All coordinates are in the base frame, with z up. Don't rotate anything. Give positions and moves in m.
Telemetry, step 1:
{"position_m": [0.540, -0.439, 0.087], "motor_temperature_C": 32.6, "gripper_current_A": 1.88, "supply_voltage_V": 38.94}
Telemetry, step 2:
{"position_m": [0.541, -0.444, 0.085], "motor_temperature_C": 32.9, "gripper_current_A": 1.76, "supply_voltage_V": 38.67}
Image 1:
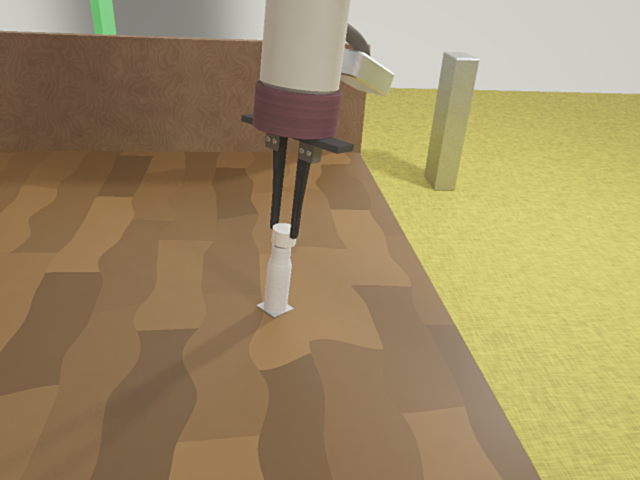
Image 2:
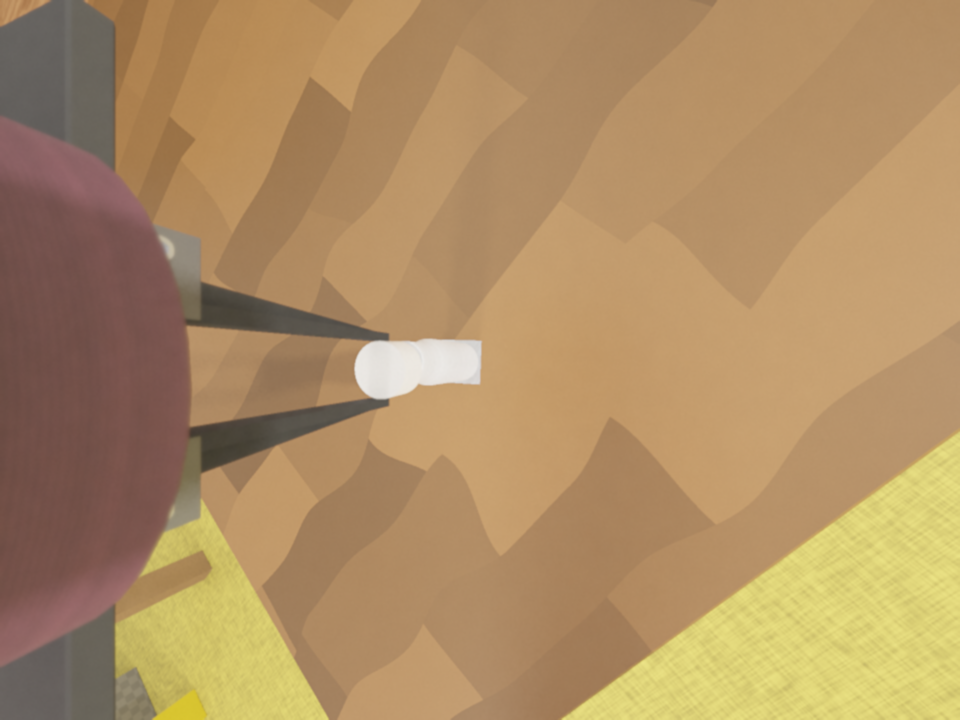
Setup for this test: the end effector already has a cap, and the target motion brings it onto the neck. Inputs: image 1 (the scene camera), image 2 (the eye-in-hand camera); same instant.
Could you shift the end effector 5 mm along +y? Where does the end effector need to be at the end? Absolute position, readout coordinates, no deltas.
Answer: [0.541, -0.439, 0.085]
